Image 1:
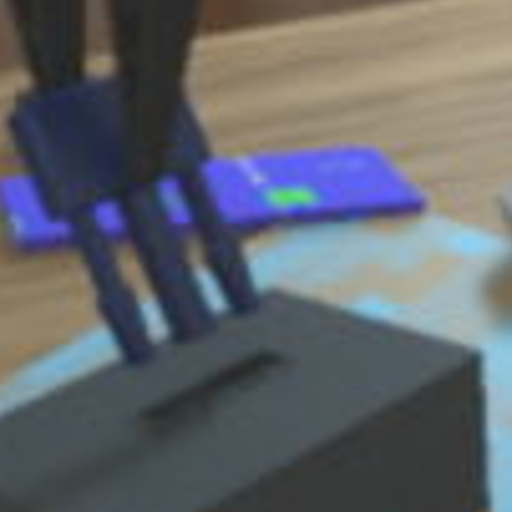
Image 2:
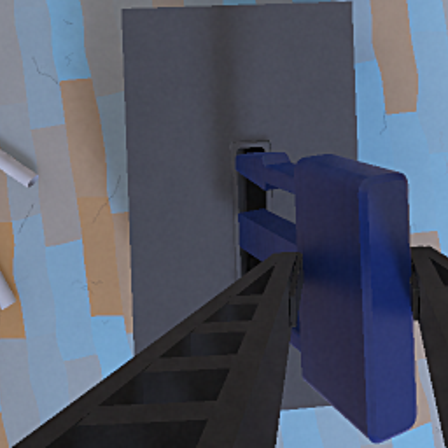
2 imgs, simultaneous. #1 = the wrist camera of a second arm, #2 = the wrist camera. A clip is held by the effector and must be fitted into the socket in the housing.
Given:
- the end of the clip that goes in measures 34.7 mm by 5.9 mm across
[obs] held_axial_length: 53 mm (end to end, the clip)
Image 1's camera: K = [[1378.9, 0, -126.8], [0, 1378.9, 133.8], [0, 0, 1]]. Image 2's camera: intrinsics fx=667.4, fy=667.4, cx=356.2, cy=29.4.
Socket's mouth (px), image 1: (212, 385)
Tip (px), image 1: (196, 337)
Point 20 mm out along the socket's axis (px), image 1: (202, 290)
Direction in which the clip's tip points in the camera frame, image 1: [0.38, 0.92, -0.12]
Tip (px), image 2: (250, 226)
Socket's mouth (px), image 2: (253, 224)
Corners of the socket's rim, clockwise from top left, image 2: (236, 148), (264, 146), (270, 300), (241, 302)
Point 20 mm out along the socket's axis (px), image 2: (249, 252)
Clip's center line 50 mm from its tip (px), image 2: (382, 302)
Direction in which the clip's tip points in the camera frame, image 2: [-0.53, 0.03, 0.85]
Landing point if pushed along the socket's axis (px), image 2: (253, 212)
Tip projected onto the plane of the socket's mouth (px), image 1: (202, 390)
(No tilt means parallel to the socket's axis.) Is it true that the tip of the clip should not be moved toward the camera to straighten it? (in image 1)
Yes
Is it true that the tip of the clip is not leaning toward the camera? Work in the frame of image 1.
No
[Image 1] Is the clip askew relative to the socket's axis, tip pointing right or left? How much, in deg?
Right, 17°
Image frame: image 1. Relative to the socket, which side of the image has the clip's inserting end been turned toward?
Right
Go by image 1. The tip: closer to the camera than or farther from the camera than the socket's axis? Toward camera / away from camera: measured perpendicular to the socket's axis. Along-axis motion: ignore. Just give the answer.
Closer
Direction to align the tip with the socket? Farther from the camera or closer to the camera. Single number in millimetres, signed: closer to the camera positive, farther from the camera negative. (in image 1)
-1.7
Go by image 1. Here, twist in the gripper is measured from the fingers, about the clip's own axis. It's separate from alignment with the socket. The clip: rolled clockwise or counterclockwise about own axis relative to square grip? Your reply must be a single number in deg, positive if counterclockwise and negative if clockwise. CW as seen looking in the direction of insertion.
0
